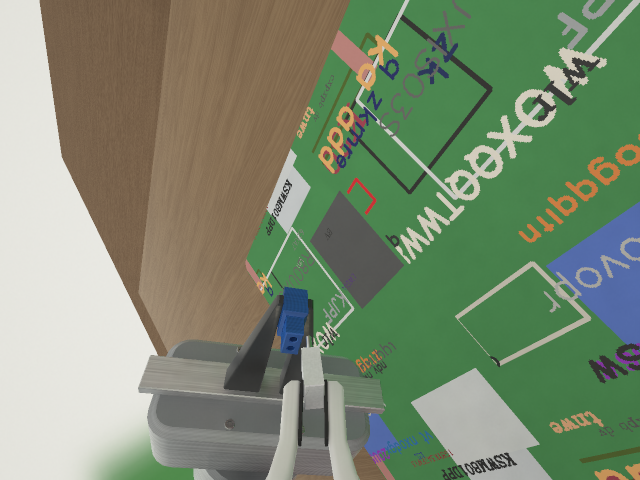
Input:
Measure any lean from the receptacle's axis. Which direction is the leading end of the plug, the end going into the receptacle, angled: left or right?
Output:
left
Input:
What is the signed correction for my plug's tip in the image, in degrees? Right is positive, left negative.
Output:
3°
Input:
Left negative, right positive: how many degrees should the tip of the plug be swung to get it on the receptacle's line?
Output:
3°
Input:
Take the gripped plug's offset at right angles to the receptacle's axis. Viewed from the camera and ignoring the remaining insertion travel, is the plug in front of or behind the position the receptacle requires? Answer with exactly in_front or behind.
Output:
in_front
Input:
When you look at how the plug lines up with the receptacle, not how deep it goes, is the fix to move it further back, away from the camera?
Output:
Yes
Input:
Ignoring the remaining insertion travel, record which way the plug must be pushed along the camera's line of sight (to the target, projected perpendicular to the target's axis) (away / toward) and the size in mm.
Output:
Away, 3.7 mm
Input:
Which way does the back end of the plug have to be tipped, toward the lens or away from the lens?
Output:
Away from the lens
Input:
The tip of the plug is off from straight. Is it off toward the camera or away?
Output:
away
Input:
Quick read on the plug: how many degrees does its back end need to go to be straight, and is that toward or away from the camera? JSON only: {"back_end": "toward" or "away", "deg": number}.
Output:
{"back_end": "away", "deg": 6}
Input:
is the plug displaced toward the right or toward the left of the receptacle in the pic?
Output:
toward the right
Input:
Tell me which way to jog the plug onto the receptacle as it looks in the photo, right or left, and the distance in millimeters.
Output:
Left, 6.1 millimeters
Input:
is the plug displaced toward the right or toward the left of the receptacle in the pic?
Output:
toward the right
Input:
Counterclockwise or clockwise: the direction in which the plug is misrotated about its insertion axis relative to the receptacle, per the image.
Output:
counterclockwise
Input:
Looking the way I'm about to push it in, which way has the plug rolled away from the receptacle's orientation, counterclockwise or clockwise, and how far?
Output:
Counterclockwise, 13°.
